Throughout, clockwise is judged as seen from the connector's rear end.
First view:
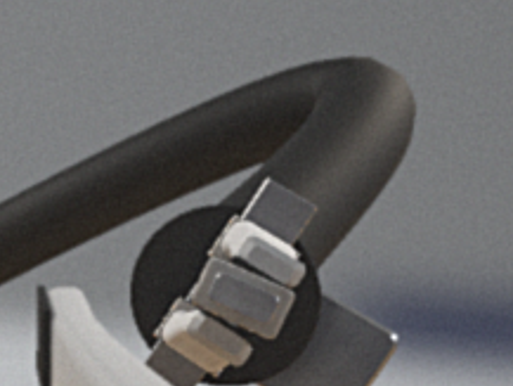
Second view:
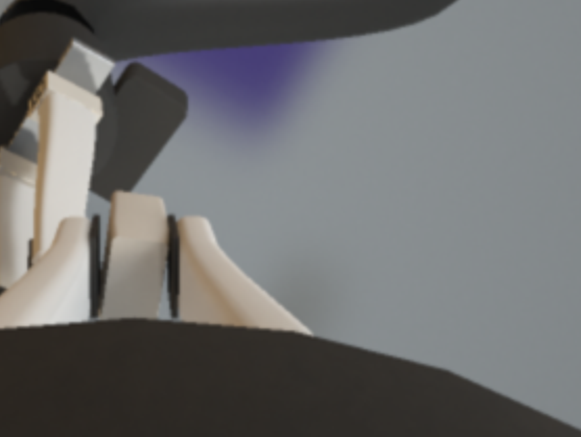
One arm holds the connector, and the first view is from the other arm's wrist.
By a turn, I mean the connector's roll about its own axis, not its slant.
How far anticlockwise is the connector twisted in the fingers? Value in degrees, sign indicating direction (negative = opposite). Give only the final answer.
-8
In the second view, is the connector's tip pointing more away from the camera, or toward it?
away
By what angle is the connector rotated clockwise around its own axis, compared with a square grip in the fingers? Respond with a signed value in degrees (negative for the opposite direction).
8
